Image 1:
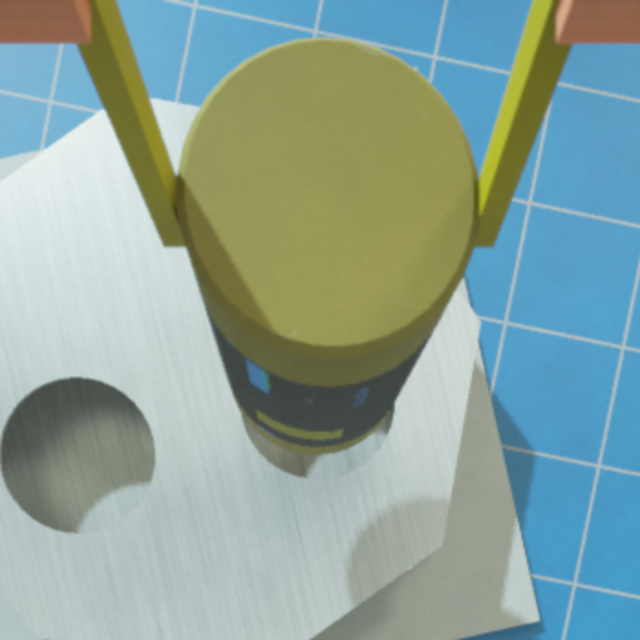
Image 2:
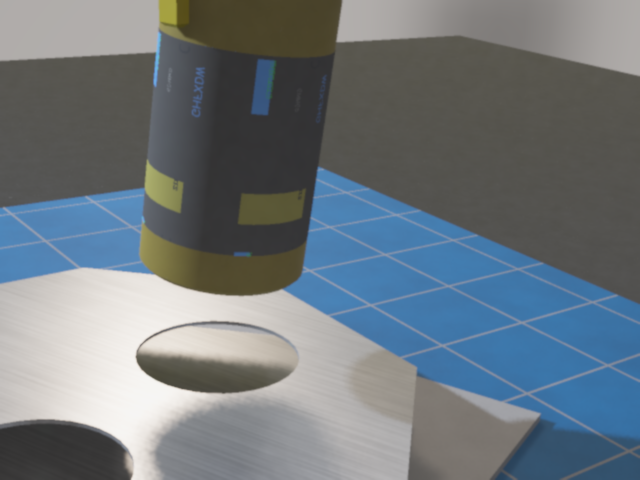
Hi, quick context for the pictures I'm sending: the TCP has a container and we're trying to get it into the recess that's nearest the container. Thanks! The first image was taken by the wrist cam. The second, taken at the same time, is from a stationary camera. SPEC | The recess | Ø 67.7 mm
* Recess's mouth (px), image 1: [317, 401]
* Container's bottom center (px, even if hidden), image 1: [314, 367]
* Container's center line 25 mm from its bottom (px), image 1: [316, 344]
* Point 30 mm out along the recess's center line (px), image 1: [316, 375]
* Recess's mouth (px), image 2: [217, 354]
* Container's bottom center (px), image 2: [221, 264]
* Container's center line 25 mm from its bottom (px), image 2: [228, 205]
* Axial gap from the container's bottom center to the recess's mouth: 41 mm
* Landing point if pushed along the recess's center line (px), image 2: [218, 355]
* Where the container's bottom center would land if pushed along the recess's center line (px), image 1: [316, 403]
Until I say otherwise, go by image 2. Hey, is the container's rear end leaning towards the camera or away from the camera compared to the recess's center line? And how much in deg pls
1 degree towards
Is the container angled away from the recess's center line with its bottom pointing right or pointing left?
Left
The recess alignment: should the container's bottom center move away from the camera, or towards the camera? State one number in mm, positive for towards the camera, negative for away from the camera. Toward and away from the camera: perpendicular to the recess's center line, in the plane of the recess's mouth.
-1
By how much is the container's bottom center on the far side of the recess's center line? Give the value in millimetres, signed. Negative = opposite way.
-1
